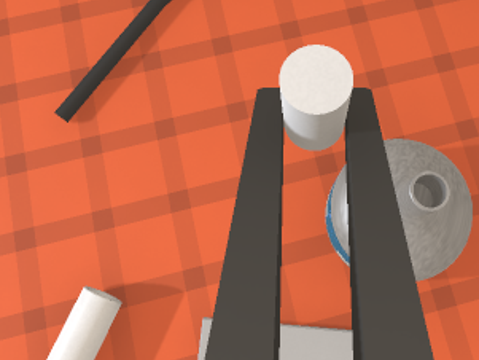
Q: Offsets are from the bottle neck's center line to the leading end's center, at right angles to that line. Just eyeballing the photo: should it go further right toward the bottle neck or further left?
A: It should go further right.

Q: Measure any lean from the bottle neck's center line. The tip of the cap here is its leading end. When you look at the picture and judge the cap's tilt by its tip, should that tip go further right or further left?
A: The tip should go further left.

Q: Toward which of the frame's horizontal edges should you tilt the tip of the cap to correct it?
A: Toward the top edge

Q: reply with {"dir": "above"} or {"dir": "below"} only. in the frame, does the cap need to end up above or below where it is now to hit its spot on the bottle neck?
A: {"dir": "below"}

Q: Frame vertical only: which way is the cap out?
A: Toward the top
